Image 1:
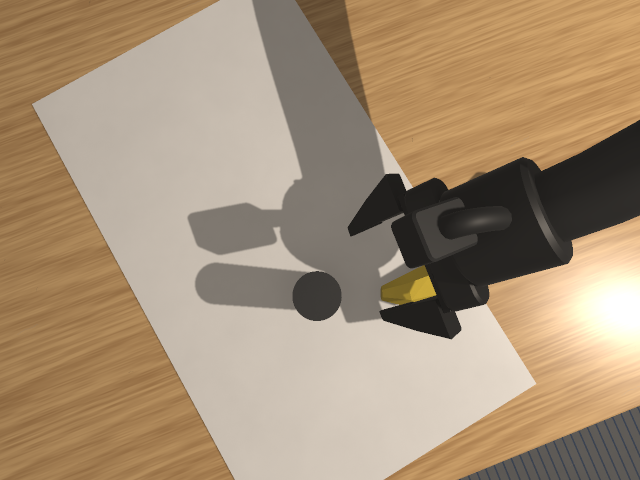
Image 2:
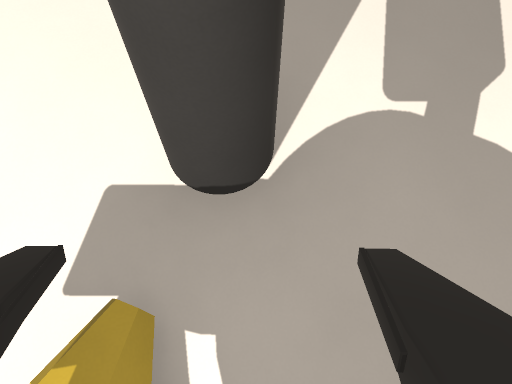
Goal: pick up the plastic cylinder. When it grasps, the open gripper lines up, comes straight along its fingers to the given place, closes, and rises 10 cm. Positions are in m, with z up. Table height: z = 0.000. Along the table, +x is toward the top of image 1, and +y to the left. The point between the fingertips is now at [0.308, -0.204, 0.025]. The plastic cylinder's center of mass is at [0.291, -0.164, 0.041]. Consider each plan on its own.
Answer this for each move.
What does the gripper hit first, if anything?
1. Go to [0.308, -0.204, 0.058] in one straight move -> Nothing
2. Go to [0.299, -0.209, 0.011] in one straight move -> Nothing
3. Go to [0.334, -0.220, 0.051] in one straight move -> Nothing
